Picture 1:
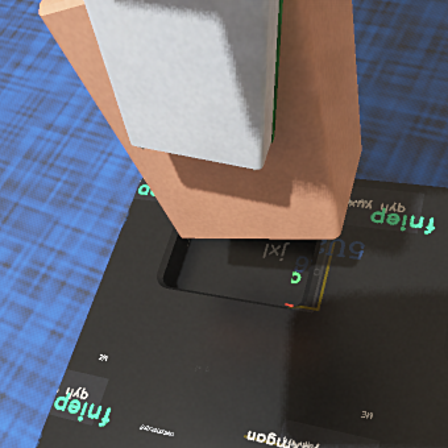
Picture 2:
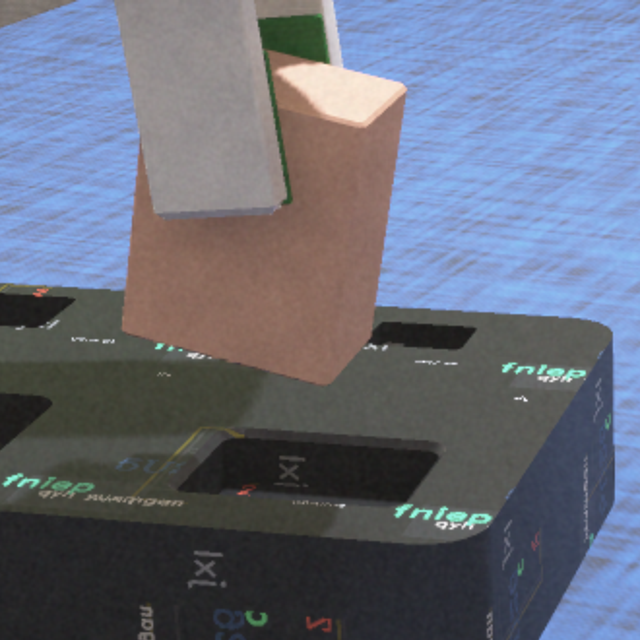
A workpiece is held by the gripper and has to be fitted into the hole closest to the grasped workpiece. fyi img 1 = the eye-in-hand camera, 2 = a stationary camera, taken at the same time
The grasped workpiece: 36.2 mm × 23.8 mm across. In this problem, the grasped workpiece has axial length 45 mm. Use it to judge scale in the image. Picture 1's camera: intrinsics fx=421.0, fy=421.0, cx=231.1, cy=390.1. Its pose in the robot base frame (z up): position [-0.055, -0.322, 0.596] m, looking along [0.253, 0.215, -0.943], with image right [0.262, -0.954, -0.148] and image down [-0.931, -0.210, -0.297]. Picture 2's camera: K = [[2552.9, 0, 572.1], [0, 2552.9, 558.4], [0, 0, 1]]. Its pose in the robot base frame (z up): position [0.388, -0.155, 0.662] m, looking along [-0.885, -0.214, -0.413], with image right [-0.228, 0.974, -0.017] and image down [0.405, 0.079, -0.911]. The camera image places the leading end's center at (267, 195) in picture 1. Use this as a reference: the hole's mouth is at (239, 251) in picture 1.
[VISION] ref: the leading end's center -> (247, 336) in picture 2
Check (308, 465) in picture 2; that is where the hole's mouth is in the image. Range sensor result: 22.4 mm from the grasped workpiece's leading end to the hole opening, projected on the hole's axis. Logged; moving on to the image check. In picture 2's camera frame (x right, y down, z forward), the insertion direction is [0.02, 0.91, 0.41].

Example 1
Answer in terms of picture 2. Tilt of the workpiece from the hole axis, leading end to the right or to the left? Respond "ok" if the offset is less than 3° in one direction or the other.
left
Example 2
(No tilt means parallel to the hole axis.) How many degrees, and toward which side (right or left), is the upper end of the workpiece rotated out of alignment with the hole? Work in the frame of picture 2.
10.1° to the right
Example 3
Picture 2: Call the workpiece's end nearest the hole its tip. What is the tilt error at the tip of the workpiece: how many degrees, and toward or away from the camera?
5.5° away from the camera
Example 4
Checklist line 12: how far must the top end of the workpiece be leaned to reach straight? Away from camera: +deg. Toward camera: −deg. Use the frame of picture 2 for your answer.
5.5°
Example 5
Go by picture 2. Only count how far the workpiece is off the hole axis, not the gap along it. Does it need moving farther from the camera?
No.
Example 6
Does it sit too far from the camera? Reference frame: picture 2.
Yes.
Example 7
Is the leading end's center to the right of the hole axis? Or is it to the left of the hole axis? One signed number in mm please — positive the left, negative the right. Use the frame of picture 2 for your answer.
8.7
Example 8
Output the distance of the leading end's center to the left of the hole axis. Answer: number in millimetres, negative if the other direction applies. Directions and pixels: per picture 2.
8.7
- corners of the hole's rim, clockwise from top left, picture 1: (186, 202), (321, 218), (299, 306), (158, 282)
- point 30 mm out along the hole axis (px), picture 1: (220, 162)
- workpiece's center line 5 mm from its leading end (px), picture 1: (261, 177)
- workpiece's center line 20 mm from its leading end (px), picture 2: (261, 224)
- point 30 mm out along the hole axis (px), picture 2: (298, 296)
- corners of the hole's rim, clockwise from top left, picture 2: (226, 429), (442, 444), (397, 505), (170, 487)
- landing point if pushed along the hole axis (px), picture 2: (256, 461)
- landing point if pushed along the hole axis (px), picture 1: (272, 257)
